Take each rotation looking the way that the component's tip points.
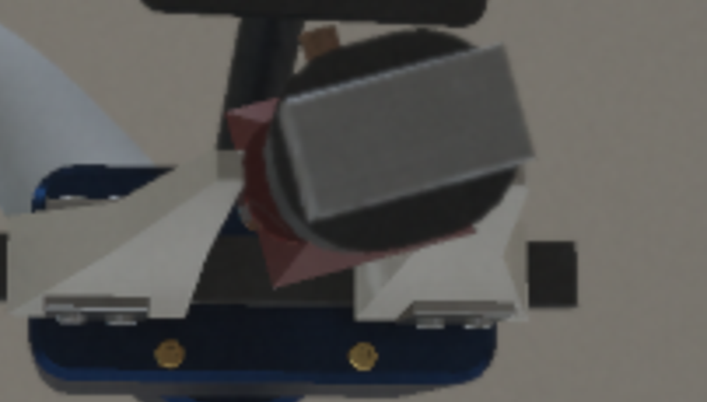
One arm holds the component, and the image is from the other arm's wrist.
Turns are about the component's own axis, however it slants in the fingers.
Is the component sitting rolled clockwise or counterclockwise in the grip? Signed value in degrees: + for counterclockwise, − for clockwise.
-16

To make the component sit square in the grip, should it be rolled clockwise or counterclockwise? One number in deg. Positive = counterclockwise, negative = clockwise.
16
